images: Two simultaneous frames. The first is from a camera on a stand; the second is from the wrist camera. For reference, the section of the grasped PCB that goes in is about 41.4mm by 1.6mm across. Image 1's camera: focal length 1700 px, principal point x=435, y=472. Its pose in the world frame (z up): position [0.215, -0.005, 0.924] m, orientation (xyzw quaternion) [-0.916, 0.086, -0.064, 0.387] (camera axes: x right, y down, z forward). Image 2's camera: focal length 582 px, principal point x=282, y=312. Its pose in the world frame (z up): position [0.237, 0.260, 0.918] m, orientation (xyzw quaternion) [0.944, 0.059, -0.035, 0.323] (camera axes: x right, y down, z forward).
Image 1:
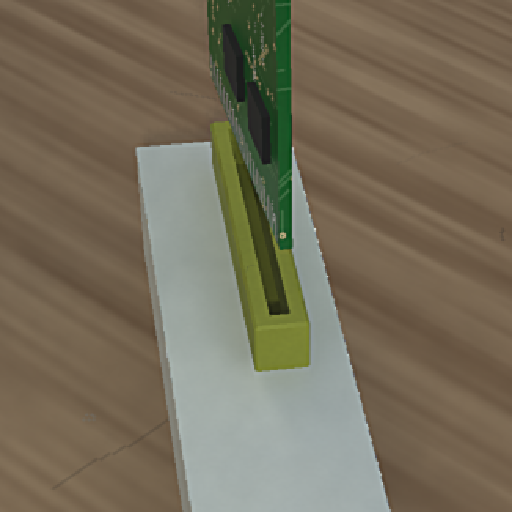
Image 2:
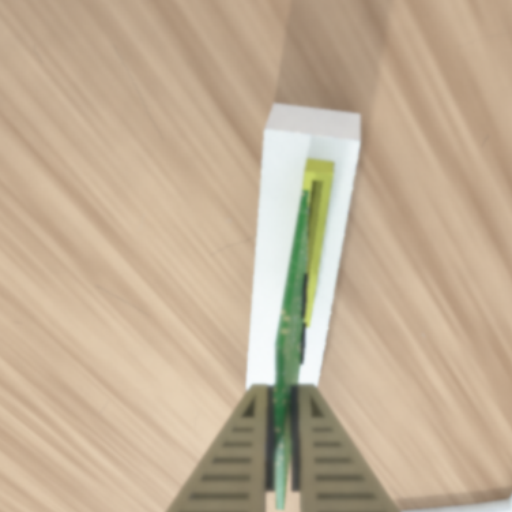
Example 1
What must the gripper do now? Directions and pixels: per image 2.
Twist the grasped PCB 5° clockwise, as seen from its rear end. Move the grasped PCB 0.6 mm right and 1.7 mm away from the camera. Then slide it straight in.
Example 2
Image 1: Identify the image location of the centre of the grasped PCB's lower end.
x=248, y=157
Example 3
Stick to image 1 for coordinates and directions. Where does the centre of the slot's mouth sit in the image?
x=256, y=215
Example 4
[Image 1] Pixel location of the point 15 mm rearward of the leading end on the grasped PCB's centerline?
x=245, y=54
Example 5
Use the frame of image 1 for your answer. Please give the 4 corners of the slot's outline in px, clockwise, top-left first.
x=227, y=128, x=245, y=127, x=290, y=313, x=269, y=315
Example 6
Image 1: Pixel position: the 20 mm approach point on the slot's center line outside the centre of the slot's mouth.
x=253, y=82
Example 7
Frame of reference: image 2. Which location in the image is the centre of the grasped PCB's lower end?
x=303, y=268
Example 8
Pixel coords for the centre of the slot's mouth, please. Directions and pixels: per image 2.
x=307, y=257
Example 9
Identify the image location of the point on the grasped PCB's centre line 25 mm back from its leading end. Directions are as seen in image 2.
x=294, y=333
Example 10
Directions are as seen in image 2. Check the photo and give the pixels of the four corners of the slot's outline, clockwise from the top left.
x=312, y=179, x=323, y=181, x=303, y=322, x=294, y=320
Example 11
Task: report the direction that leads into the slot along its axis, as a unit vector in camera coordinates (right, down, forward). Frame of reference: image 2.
[0.10, -0.61, 0.79]
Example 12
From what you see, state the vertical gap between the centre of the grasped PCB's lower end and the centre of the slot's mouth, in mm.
8.0
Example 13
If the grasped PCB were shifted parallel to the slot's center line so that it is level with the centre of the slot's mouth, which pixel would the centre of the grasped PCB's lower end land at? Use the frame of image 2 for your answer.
x=305, y=251
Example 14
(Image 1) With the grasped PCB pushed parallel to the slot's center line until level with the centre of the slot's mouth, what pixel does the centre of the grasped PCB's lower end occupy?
x=250, y=208
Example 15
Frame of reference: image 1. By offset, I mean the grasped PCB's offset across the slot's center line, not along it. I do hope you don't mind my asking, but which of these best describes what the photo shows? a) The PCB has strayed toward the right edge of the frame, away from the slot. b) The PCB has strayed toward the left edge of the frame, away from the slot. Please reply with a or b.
b
